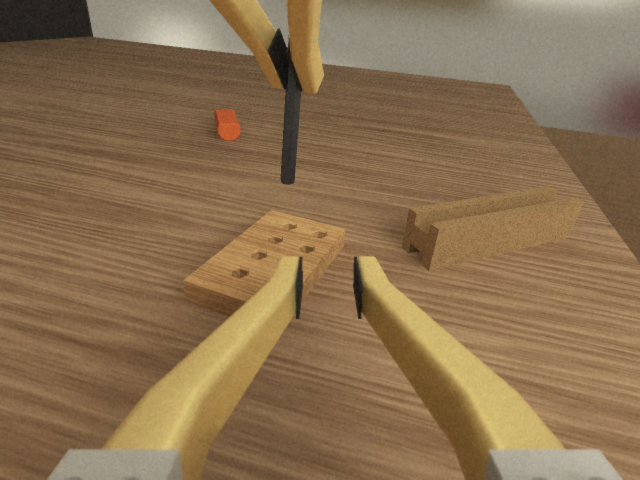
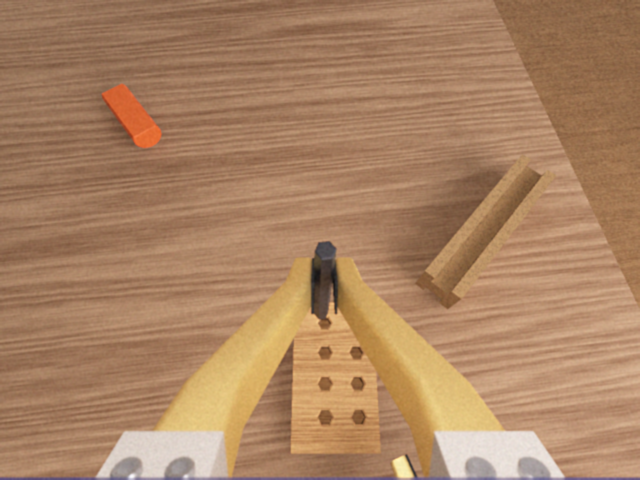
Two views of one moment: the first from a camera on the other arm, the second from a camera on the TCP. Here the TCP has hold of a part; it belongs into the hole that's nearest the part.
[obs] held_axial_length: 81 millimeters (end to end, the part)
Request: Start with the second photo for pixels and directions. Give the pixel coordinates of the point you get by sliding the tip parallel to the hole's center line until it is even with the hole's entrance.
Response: (321, 322)
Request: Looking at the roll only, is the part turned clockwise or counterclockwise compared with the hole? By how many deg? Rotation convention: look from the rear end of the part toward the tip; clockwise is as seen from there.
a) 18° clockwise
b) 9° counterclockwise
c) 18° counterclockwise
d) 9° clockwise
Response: b
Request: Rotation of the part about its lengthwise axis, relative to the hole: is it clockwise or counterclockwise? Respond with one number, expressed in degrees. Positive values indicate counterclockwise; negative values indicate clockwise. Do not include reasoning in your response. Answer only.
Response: 9
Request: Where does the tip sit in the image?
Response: (321, 313)
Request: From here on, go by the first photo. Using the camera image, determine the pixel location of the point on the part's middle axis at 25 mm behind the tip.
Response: (290, 136)
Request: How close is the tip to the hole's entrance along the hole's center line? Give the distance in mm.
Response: 26 mm
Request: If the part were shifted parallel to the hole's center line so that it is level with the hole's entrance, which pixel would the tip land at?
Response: (286, 224)
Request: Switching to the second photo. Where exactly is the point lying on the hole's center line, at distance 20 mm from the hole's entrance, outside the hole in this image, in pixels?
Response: (324, 315)
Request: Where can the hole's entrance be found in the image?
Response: (324, 322)
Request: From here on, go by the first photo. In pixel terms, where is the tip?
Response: (287, 182)
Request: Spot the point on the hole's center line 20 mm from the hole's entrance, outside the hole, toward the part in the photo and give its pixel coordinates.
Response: (290, 193)
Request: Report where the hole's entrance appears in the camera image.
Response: (289, 225)
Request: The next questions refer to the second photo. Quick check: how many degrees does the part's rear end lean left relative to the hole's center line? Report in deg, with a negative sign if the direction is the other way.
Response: -1
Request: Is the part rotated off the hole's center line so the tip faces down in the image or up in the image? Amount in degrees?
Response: Down, 2°
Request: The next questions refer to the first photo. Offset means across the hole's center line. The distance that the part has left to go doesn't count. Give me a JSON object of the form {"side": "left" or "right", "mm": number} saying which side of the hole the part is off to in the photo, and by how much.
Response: {"side": "left", "mm": 2}
